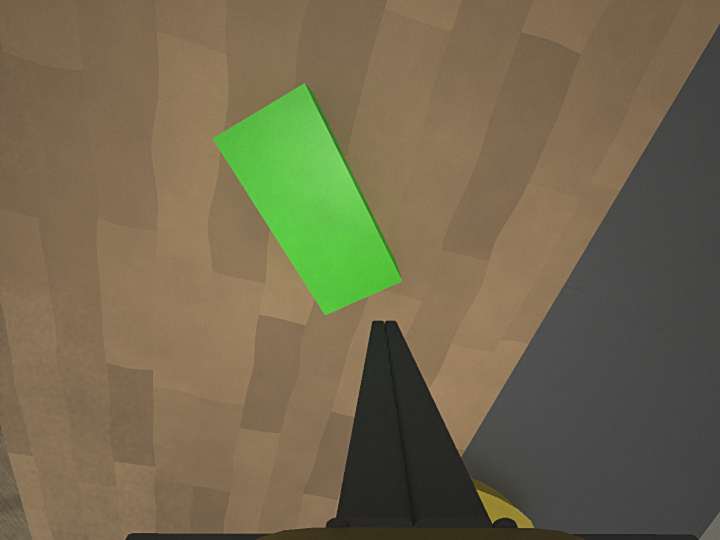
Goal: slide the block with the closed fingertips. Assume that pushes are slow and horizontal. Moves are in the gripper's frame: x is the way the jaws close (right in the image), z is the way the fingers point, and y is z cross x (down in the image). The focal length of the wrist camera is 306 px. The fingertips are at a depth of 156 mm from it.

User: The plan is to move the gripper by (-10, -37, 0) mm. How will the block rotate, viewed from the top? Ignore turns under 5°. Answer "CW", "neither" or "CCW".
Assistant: CCW
